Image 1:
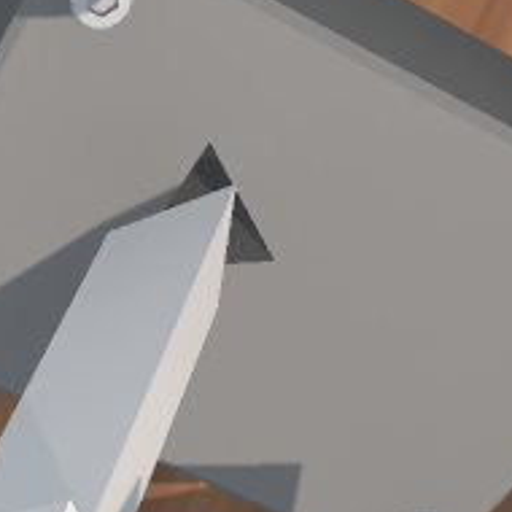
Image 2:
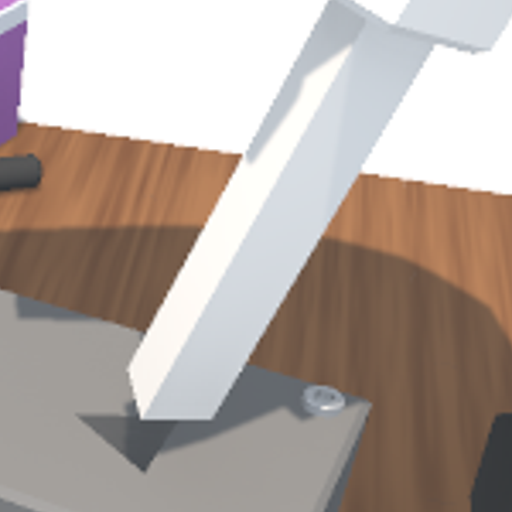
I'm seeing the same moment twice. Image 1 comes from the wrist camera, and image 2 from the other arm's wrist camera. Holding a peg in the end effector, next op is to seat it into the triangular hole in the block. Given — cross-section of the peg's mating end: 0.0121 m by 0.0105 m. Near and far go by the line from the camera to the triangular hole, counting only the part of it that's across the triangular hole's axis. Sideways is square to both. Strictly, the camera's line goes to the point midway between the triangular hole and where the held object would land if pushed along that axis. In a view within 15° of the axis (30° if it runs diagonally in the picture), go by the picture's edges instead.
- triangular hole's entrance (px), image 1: (202, 225)
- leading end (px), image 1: (186, 242)
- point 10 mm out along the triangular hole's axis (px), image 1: (217, 275)
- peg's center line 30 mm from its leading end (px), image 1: (99, 437)
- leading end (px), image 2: (160, 402)
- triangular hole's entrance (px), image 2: (133, 434)
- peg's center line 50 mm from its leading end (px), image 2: (380, 15)
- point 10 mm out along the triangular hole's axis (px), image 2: (145, 368)
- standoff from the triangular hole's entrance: 6 mm
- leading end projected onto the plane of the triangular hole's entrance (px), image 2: (152, 440)
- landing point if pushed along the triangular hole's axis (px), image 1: (179, 214)
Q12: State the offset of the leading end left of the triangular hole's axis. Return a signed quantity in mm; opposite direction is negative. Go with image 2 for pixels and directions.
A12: -2
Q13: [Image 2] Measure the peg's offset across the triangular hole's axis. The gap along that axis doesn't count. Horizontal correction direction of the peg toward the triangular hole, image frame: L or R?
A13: L
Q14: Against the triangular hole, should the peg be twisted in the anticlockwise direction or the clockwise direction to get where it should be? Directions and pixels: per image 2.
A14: anticlockwise
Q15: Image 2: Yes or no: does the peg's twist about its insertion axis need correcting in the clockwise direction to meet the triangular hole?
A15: No
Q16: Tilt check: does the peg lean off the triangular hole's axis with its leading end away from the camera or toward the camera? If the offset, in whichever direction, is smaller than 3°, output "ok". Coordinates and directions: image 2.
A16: toward
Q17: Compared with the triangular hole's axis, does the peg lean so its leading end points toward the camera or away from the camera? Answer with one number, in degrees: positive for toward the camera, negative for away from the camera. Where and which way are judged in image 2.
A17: 8
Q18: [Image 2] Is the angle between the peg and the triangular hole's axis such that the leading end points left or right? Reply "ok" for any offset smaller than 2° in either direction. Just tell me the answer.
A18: left
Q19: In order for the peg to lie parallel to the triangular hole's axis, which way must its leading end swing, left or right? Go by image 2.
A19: right
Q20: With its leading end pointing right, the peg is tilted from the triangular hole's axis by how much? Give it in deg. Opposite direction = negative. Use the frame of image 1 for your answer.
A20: 19
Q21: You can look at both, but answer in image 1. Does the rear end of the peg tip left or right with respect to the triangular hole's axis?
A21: left
